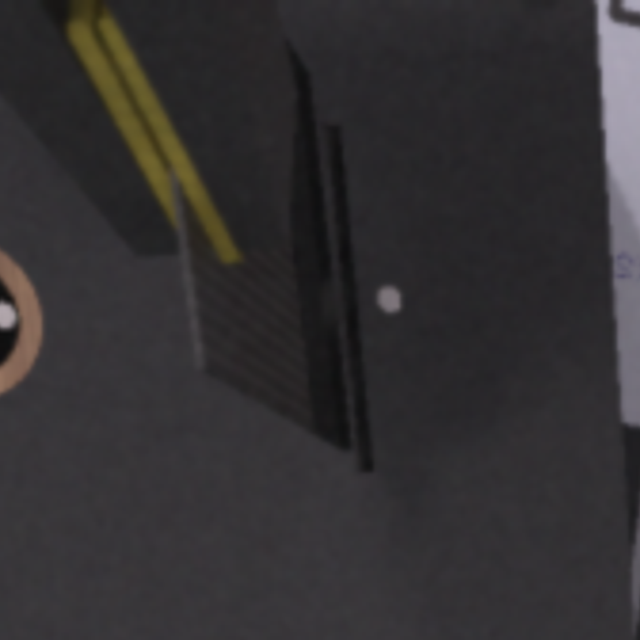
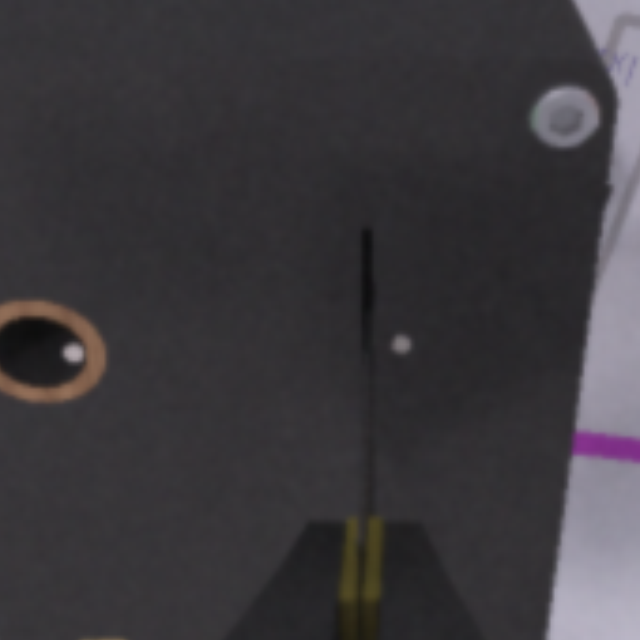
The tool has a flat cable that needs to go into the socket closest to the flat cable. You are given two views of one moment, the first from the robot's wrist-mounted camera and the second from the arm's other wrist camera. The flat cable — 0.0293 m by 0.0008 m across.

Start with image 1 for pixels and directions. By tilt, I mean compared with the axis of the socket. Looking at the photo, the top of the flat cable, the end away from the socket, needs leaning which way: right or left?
right
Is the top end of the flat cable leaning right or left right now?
Left
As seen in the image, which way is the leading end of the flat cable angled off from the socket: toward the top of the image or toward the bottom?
top
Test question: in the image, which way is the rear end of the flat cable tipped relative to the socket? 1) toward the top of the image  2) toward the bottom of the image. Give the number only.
2
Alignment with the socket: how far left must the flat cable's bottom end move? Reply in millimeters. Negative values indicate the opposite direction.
+0.1
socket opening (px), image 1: [349, 302]
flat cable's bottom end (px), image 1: [327, 269]
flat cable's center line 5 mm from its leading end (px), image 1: [308, 249]
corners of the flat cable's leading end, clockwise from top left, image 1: [301, 80], [310, 79], [352, 446], [343, 446]
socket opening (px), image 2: [367, 343]
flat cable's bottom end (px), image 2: [371, 394]
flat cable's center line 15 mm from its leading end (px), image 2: [367, 507]
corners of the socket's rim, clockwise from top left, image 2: [361, 229], [373, 229], [373, 442], [363, 443]
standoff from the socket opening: 8.3 mm
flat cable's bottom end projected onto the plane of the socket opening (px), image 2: [368, 344]
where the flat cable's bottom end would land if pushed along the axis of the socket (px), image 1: [350, 303]
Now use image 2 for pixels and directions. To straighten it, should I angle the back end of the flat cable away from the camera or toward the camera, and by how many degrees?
Toward the camera, 2.8 degrees
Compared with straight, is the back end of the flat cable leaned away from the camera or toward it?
Away from the camera
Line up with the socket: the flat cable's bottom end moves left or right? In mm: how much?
left, 0.1 mm
